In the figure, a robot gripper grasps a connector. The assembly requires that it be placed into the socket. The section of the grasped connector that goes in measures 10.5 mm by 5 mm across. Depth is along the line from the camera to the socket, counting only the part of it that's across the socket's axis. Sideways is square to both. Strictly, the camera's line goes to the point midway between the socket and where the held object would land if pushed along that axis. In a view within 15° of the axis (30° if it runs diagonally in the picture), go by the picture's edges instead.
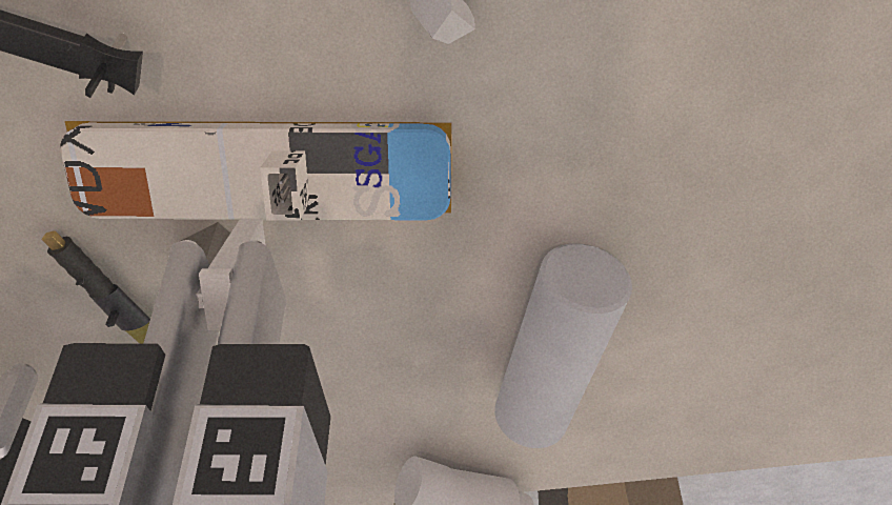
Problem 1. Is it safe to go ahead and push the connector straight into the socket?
Yes. It's lined up and straight, so slide it straight in.

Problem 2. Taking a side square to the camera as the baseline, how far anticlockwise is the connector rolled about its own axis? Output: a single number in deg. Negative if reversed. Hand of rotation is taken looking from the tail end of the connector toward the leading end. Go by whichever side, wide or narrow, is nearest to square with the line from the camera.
+32

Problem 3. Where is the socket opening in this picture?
[280, 194]

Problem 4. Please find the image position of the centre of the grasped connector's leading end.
[253, 240]

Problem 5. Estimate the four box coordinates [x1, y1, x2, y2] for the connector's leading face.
[239, 217, 267, 261]

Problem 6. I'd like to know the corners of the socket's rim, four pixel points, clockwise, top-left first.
[267, 173], [289, 173], [293, 214], [271, 214]

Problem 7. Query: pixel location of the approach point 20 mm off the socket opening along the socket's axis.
[261, 226]

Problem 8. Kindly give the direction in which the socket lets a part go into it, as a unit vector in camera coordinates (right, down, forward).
[0.01, -0.44, 0.90]

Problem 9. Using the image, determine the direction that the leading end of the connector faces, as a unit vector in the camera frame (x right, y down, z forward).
[0.01, -0.44, 0.90]

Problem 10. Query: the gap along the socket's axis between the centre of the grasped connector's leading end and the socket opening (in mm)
27.2 mm

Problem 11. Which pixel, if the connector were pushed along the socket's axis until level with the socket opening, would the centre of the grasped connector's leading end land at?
[280, 194]

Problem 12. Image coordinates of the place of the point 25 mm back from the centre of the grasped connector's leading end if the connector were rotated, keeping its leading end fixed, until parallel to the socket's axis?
[221, 296]
